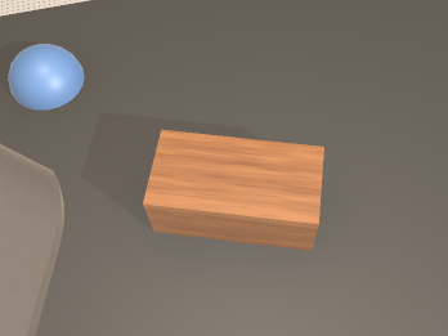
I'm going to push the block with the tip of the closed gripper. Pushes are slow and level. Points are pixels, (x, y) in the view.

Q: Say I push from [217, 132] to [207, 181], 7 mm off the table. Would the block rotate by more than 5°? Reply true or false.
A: true
